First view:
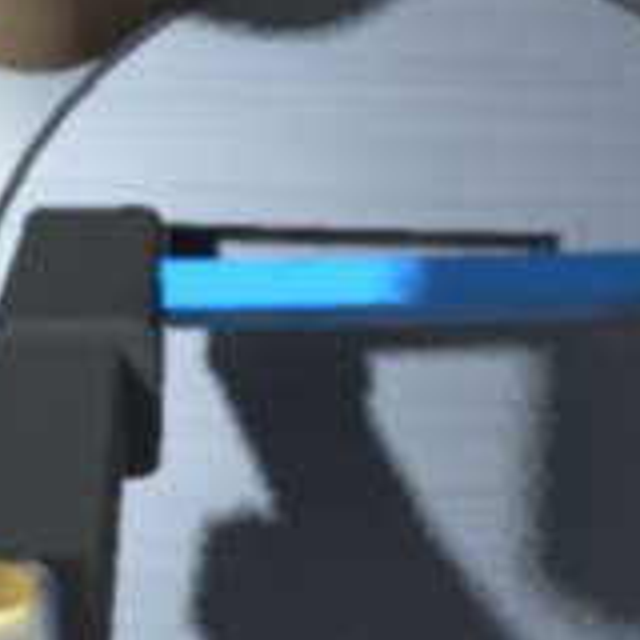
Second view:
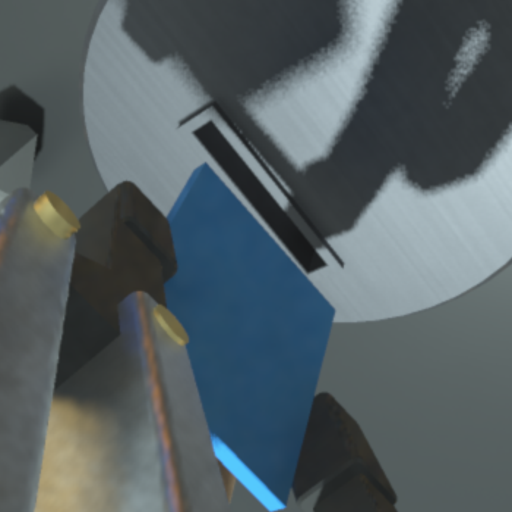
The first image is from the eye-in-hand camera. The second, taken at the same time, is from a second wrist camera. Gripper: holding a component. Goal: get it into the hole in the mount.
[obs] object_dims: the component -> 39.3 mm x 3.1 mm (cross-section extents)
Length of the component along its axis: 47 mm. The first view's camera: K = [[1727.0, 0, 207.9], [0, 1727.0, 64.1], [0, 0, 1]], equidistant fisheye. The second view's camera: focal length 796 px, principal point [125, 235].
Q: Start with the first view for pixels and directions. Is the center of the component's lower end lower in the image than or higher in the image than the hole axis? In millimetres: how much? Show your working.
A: Leading end at [379, 309], hole at [364, 254]
Gap along the axis ≈ 19.0 mm
Pushed straight in, it lands at [362, 317]
Its miss has a component of 62.5 px down in the image
Scale that way ≈ 9.55 px/mm
Offset = 62.5 / 9.55 = 6.5 mm
=> 6.5 mm lower

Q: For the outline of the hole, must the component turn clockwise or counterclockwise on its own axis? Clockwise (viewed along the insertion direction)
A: clockwise

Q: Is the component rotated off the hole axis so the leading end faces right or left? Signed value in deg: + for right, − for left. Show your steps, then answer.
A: Leading end at [379, 309]
30 mm back along its center line: [424, 292]
If it were straight, that would be at [417, 292]
The difference has a component of 7.0 px right
At about 13.04 px/mm, that's 7.0 / 13.04 = 0.5 mm
Its rear end leans asin(0.5 / 30) = 1° that way, so its leading end points left
=> -1

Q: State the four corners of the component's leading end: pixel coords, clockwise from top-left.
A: [168, 296], [584, 286], [585, 319], [168, 330]

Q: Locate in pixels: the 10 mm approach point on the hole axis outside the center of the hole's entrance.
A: [373, 247]

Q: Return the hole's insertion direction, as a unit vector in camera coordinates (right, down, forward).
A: [0.00, 0.18, 0.98]

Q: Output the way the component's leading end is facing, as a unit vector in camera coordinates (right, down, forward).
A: [-0.02, 0.18, 0.98]

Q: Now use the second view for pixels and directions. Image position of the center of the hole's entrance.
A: [261, 200]

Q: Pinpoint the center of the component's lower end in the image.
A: [266, 240]

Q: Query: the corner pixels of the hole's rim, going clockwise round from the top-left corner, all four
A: [192, 132], [210, 120], [327, 265], [307, 273]

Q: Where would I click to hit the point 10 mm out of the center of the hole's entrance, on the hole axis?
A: [250, 227]

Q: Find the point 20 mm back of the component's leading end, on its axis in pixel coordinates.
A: [240, 306]

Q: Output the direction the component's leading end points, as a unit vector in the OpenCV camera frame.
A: [0.36, -0.56, 0.75]

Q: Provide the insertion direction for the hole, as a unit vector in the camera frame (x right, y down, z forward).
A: [0.35, -0.57, 0.74]

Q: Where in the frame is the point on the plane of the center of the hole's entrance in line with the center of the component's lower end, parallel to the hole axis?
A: [286, 187]

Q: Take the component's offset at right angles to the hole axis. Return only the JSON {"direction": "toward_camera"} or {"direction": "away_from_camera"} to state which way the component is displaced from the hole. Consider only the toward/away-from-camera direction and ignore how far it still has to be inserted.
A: {"direction": "toward_camera"}

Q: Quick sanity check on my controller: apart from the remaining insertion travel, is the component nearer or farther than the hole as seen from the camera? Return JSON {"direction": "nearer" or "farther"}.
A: {"direction": "nearer"}
